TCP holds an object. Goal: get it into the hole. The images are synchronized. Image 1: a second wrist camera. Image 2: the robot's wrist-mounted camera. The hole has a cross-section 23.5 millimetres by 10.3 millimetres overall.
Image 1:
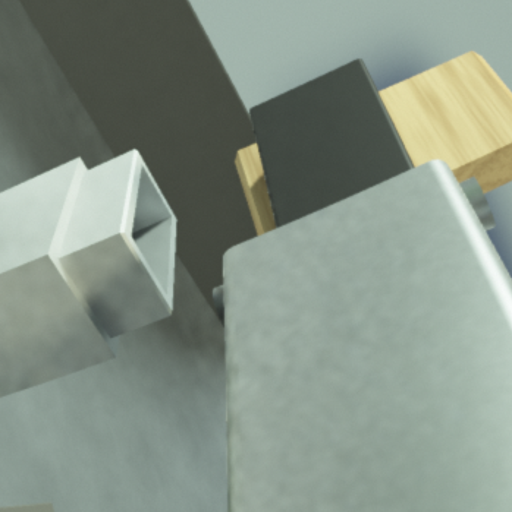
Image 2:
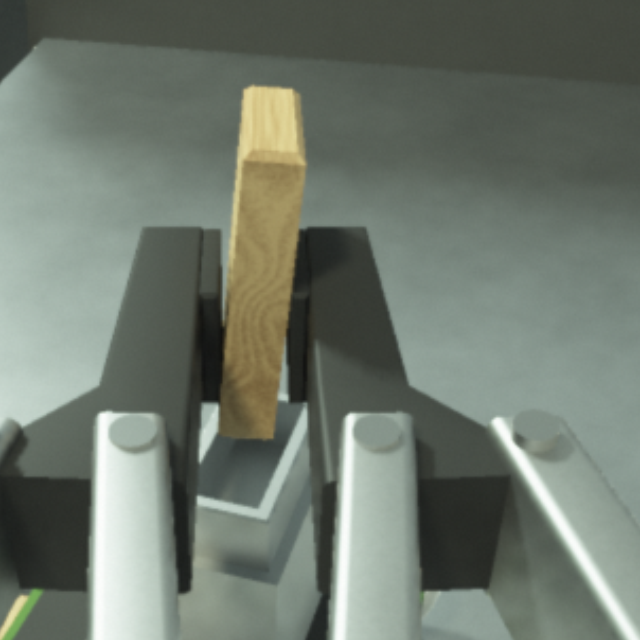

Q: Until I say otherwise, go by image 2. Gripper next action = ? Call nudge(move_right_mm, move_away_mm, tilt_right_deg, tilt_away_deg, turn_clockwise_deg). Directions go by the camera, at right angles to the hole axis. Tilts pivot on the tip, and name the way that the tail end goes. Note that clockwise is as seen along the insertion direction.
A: nudge(0.4, 6.8, -4, -1, 17)
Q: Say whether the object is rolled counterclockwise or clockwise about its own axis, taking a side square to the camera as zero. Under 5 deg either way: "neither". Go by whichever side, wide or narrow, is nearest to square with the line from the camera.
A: neither
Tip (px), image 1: (253, 214)
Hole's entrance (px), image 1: (153, 225)
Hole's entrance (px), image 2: (247, 447)
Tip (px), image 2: (244, 394)
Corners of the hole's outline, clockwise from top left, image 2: (238, 391), (305, 404), (258, 509), (183, 492)
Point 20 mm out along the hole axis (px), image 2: (248, 331)
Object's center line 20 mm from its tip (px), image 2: (258, 260)
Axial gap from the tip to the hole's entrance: 14.8 mm
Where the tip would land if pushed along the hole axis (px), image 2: (244, 479)
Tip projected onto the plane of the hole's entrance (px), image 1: (156, 256)
